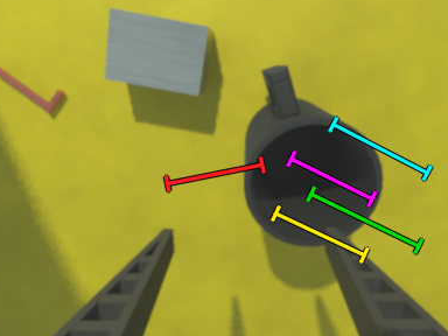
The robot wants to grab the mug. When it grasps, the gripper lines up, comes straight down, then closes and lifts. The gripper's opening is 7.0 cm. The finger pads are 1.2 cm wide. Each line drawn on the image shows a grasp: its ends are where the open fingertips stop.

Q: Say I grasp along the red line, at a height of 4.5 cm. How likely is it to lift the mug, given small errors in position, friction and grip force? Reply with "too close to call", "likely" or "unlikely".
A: likely
